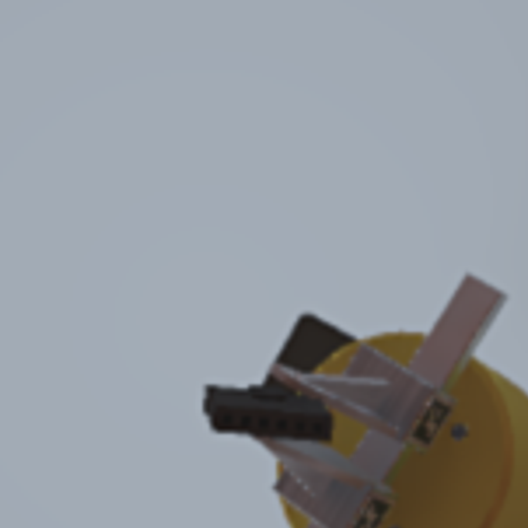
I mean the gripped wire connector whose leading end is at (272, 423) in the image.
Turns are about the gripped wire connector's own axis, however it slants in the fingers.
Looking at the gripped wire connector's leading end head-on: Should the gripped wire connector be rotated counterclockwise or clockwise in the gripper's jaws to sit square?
Clockwise
